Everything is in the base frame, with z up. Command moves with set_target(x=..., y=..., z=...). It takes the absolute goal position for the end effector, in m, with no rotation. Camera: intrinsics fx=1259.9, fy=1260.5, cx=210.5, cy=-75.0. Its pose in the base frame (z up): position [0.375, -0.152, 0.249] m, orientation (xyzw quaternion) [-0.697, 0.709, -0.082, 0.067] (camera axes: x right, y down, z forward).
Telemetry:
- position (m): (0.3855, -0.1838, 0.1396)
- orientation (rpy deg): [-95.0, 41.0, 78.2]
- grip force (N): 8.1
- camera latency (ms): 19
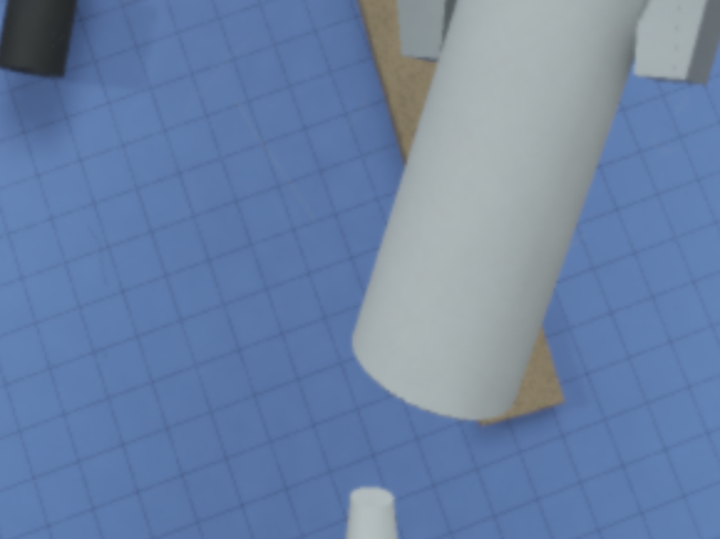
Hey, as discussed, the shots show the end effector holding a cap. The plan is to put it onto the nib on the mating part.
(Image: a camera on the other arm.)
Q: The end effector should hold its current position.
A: set_target(x=0.3855, y=-0.1838, z=0.1396)

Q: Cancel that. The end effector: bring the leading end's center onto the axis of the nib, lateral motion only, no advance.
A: set_target(x=0.3818, y=-0.1756, z=0.1561)
